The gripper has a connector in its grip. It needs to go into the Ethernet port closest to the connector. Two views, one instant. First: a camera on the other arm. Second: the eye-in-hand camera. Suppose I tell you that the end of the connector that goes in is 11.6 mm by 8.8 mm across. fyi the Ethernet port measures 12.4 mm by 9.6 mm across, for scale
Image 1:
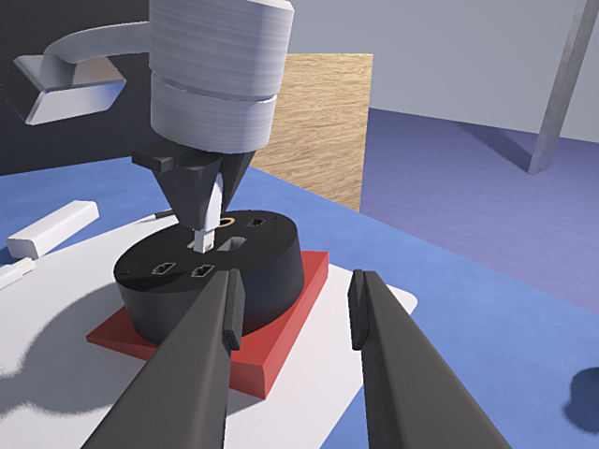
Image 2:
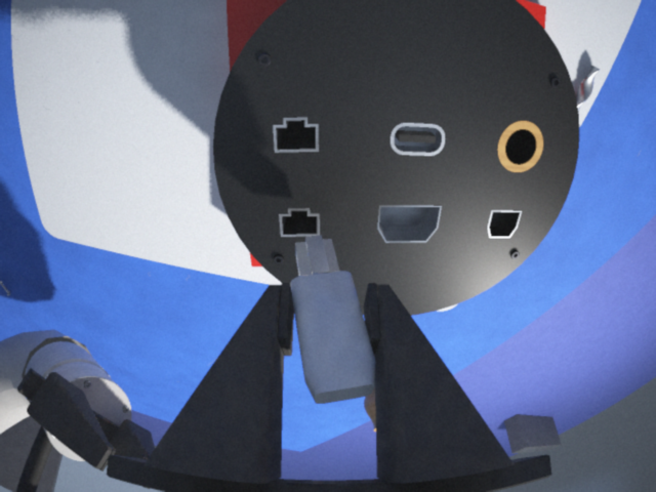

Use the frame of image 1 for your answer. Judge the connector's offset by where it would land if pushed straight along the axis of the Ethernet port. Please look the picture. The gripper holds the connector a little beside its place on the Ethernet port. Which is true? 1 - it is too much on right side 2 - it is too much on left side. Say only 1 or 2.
1
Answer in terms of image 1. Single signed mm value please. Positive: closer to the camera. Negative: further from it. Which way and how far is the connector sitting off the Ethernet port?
-3.4
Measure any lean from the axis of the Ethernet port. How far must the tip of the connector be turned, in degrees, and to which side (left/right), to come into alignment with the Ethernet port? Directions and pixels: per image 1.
17 degrees, right
